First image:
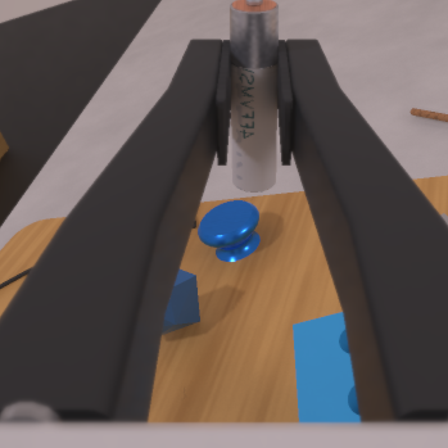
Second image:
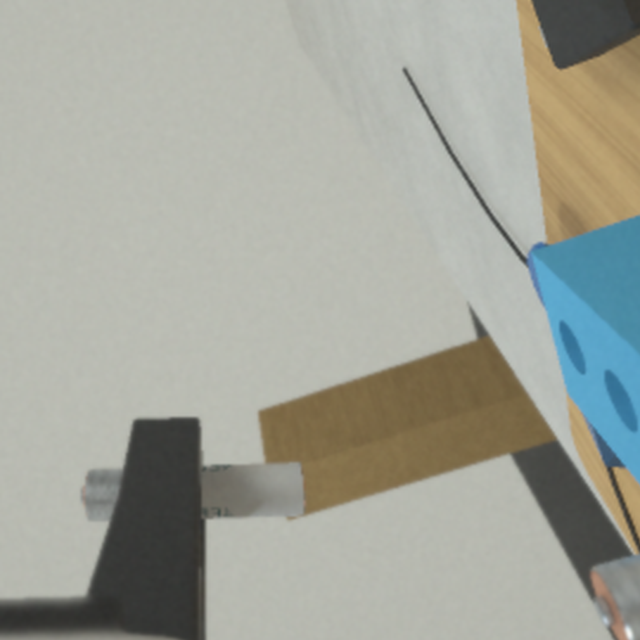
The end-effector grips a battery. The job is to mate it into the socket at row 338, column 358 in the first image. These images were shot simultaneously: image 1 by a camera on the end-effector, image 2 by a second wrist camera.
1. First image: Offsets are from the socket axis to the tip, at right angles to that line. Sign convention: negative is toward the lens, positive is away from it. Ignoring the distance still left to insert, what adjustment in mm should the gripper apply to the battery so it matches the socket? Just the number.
1.6

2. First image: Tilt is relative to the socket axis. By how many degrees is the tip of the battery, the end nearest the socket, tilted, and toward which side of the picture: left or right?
18° to the left

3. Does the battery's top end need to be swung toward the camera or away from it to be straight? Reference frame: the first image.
The top end needs to be swung away from the camera.

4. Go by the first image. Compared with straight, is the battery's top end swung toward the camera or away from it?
The top end is swung toward the camera.

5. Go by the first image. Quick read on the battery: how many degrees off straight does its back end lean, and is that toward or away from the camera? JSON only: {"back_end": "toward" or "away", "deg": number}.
{"back_end": "toward", "deg": 3}

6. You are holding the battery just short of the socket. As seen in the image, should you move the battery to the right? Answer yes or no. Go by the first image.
Yes

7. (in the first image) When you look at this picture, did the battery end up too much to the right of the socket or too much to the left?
left

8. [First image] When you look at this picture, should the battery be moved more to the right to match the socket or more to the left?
right
